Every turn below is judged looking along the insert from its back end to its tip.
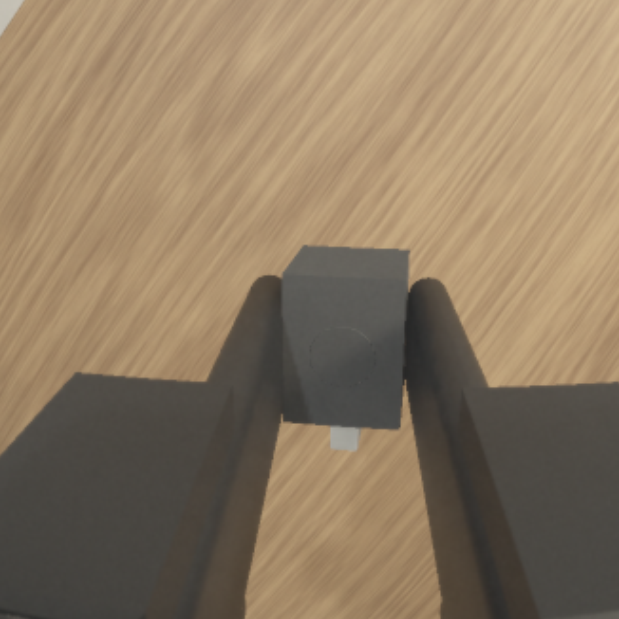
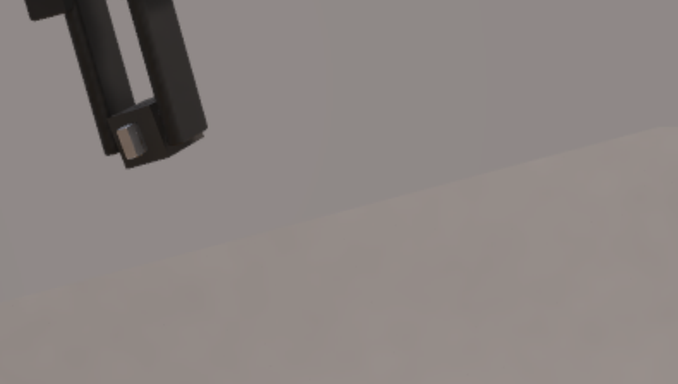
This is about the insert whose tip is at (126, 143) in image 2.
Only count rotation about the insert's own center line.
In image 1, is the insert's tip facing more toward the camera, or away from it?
Away
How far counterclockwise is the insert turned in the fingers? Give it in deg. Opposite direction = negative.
-6
